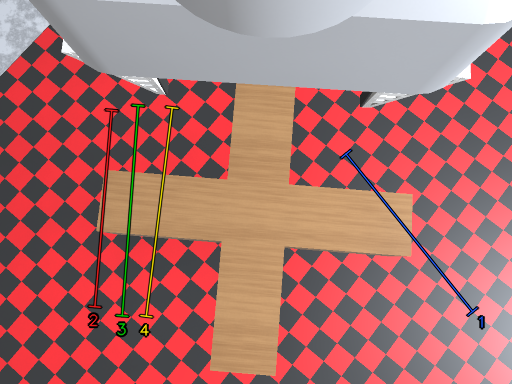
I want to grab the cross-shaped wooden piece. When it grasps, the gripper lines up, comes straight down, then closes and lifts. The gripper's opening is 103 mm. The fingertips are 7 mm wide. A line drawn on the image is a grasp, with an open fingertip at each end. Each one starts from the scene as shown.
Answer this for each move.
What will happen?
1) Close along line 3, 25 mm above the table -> It's held firmly, and lifts cleanly.
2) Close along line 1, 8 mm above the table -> It slips out as the fingers close.
